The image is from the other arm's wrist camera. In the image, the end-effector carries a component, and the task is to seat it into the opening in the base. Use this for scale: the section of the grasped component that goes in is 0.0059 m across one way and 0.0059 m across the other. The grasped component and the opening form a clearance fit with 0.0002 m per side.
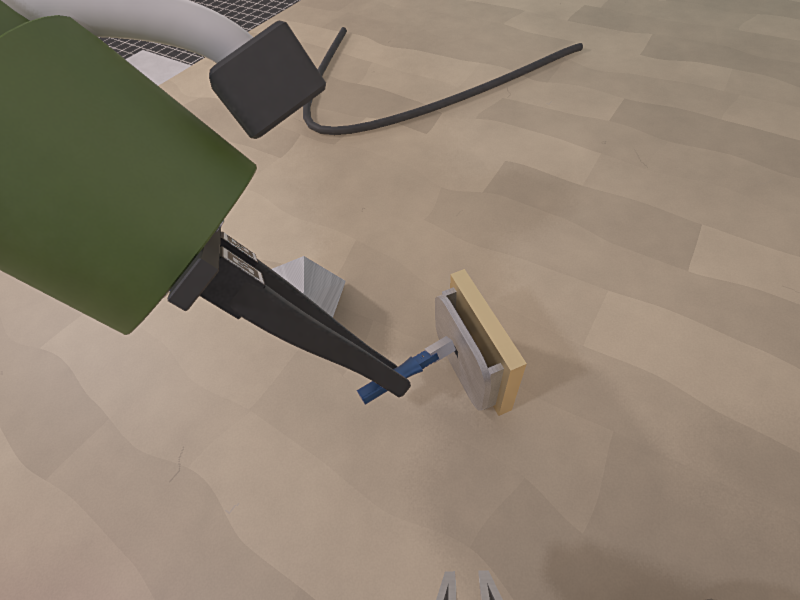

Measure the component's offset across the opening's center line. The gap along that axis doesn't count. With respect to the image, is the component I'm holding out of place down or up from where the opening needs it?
up
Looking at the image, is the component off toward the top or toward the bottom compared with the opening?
It's off toward the top of the image.
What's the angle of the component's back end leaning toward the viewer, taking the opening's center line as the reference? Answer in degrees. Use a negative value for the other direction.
+2.7
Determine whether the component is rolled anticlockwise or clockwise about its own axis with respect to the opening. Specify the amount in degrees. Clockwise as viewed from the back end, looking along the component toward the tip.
Hard to tell from this view: probably between 10.0° anticlockwise and 48.0° anticlockwise. I'd look again from closer, or from another side.
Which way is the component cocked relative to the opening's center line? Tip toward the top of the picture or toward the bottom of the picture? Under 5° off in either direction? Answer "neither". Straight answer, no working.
up
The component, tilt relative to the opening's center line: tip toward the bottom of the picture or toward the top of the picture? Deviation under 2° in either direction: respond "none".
up
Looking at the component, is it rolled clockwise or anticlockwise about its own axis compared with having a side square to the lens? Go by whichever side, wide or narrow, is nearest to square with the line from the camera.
clockwise
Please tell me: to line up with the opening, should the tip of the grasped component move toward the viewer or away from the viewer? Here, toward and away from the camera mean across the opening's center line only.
away
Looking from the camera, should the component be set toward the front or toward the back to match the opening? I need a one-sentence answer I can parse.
It should be set toward the back.
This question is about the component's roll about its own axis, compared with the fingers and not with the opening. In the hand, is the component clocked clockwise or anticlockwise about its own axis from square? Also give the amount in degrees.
Unclear from this view: somewhere between 20.0° clockwise and 18.0° anticlockwise. I'd look again from closer, or from another side.
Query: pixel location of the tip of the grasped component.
[451, 342]
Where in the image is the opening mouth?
[455, 349]
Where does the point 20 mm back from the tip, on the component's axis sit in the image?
[415, 364]
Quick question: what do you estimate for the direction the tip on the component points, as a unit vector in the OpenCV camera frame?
[0.85, -0.47, 0.24]
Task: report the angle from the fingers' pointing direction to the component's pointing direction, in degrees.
63.7
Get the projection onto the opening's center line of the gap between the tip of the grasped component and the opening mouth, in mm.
2.4
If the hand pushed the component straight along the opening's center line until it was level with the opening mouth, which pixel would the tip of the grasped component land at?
[455, 341]
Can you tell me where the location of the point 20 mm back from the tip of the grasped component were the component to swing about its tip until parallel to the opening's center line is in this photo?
[412, 358]
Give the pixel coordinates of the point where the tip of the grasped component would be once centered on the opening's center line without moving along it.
[450, 351]
